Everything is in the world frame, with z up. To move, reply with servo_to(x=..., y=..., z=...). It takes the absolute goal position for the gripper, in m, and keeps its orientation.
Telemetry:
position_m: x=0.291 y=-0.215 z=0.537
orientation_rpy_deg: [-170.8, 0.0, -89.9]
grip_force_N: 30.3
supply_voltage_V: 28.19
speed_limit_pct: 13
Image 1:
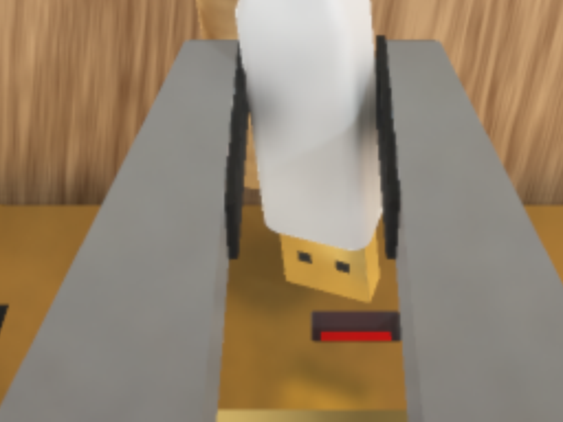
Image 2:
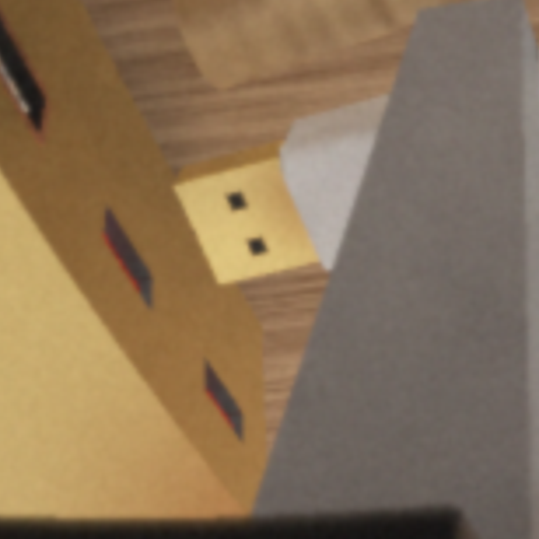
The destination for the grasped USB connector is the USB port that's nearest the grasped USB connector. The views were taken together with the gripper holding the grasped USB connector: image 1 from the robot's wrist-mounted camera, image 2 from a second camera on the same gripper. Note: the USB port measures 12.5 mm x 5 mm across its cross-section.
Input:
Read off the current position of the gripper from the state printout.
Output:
x=0.291 y=-0.215 z=0.537
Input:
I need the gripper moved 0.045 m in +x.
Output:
servo_to(x=0.336, y=-0.215, z=0.537)
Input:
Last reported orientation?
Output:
[-170.8, 0.0, -89.9]
